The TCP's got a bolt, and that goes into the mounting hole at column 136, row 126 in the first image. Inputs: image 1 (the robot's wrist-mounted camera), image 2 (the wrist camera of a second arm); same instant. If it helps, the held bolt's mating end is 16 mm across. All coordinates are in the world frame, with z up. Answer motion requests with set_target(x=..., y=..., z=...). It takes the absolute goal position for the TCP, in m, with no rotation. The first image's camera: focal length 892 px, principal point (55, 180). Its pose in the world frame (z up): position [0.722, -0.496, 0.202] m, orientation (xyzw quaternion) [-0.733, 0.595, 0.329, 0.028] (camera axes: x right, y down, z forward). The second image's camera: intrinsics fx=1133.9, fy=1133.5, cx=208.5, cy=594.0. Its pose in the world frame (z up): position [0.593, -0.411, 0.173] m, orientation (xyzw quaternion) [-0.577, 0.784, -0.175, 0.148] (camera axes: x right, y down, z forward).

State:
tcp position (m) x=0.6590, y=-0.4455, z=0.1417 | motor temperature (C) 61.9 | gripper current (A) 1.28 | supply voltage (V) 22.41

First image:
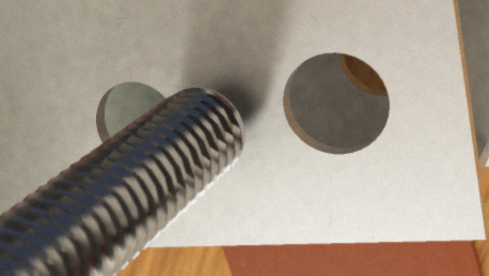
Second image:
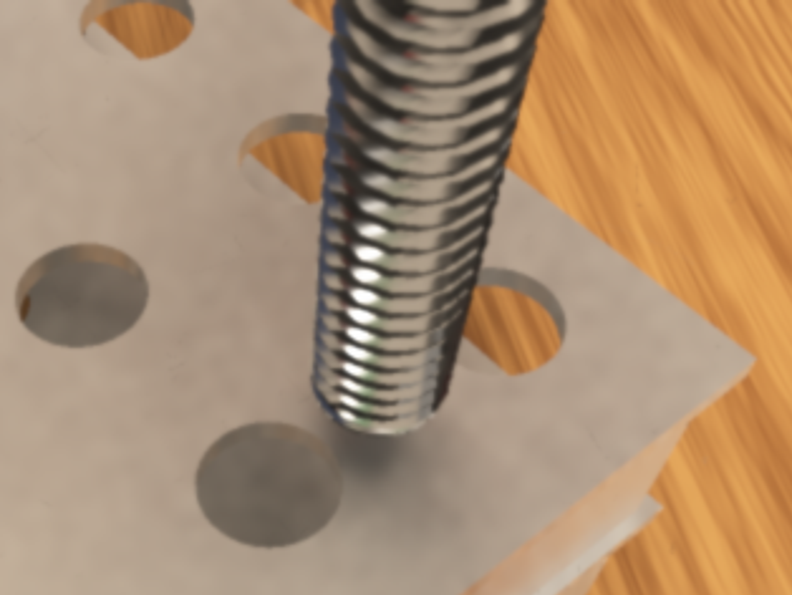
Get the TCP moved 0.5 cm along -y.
set_target(x=0.6590, y=-0.4505, z=0.1417)

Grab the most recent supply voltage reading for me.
22.41 V
